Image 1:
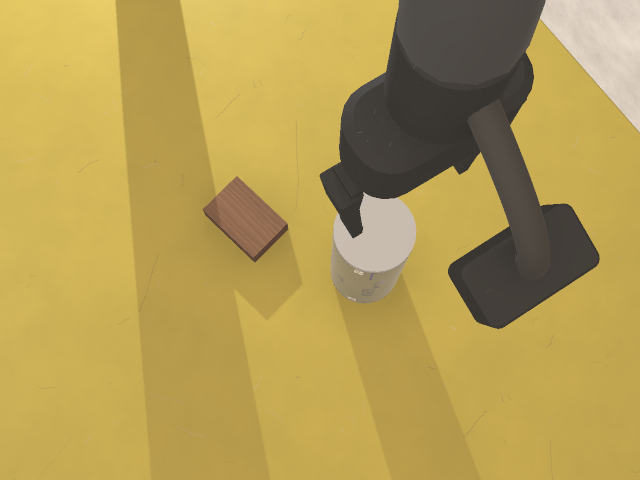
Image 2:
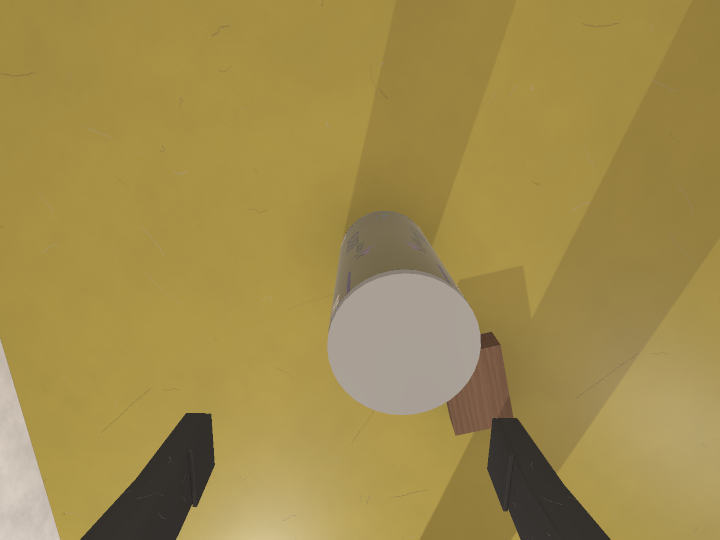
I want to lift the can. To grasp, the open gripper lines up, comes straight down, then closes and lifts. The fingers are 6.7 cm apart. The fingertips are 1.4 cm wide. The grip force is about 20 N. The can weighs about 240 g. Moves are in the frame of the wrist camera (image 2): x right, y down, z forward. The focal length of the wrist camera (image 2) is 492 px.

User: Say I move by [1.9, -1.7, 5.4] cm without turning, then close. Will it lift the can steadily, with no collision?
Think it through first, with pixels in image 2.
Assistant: Open fingertips: [311, 338] and [501, 341]
Their height above the table: 13.0 cm
Way in: clear.
The fingers overlap it by 0.4 cm from their tips.
Width at the pads: 5.2 cm
Once gripped, the pads press on it head-on.
Weight: about 240 g
Center of mass: [391, 287], 0.0 cm horizontally from the middle of where it's gripped
The pads can hold that.
Answer: Yes.

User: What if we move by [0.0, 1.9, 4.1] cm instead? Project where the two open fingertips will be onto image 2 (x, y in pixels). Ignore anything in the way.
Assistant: [251, 454] and [456, 457]

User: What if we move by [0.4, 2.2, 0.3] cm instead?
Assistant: [234, 522] and [502, 526]
